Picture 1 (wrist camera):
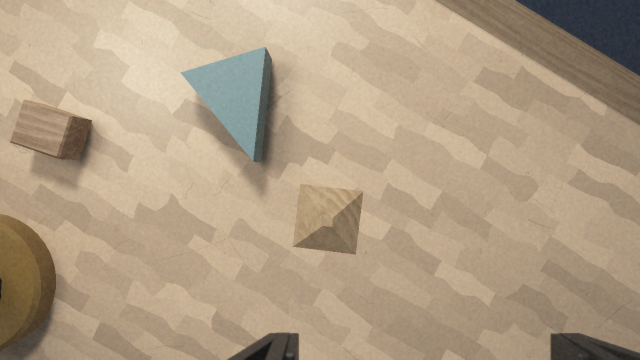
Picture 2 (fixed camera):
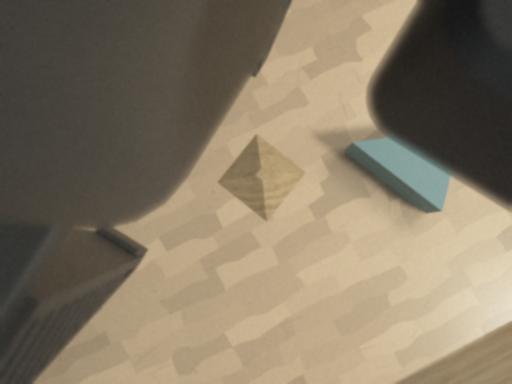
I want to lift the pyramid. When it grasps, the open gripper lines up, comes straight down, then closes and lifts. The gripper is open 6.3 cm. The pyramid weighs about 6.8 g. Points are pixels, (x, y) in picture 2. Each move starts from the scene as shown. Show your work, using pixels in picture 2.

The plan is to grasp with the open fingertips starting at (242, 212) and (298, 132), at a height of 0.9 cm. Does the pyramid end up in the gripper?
Way in: clear.
The fingers overlap it by 0.8 cm from their tips.
They meet a corner or a slope.
That's too steep for friction to hold.
Answer: No

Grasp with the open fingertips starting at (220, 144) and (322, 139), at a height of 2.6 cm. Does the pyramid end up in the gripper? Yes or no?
Way in: clear.
Between the pads: nothing. They close 1.5 cm short of it.
Answer: No
